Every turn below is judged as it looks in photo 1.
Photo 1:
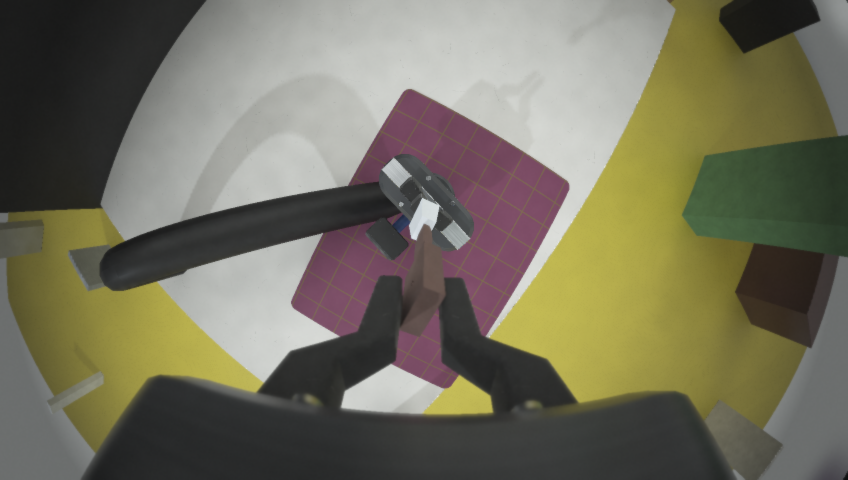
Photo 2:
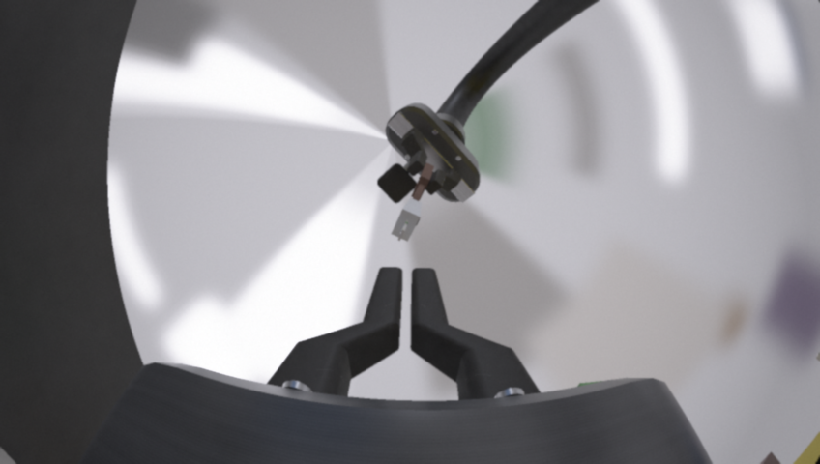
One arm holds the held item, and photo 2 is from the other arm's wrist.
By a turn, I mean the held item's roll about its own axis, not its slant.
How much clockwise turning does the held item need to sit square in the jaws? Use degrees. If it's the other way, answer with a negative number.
-23
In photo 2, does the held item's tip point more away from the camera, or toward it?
Toward
